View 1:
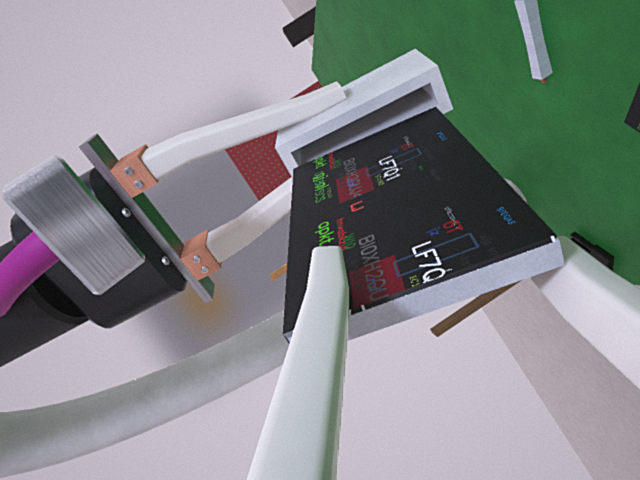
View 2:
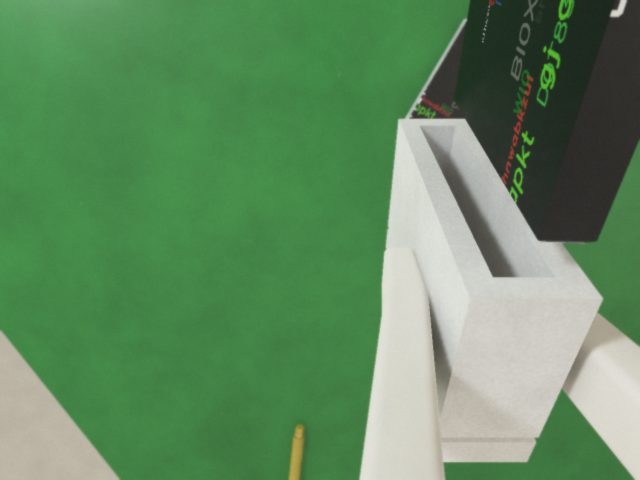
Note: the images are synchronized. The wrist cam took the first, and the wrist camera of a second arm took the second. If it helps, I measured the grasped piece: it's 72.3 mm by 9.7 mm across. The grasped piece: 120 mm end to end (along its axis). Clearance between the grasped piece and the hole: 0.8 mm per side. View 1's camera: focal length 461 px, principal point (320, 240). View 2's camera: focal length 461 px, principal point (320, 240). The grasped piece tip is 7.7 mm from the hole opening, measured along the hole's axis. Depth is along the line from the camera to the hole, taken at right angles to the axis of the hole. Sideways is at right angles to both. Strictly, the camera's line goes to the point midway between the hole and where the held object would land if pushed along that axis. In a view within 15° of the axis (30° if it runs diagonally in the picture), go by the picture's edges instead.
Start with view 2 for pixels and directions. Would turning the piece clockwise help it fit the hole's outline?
No.
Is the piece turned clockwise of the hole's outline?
Yes.
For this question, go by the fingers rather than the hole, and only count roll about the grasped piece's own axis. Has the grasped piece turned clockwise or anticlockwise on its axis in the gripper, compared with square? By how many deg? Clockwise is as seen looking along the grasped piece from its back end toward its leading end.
22.9 deg anticlockwise
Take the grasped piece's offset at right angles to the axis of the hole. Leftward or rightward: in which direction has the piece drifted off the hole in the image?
Rightward
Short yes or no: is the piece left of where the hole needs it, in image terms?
No
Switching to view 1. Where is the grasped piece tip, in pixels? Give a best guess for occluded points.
(365, 146)
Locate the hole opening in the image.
(362, 128)
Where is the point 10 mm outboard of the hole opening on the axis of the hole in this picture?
(364, 135)
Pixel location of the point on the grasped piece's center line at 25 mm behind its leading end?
(372, 165)
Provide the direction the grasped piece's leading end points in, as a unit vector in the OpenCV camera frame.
[-0.03, -0.51, 0.86]
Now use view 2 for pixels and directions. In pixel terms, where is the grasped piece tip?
(503, 155)
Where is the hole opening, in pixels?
(469, 181)
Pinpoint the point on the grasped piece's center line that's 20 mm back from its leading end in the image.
(525, 65)
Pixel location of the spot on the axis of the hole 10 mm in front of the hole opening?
(477, 142)
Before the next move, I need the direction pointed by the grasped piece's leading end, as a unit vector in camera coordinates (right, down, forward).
[0.00, 0.82, 0.57]
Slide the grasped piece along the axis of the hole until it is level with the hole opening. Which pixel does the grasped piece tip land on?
(496, 184)
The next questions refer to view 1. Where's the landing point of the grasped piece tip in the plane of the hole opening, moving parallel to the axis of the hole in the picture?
(364, 141)
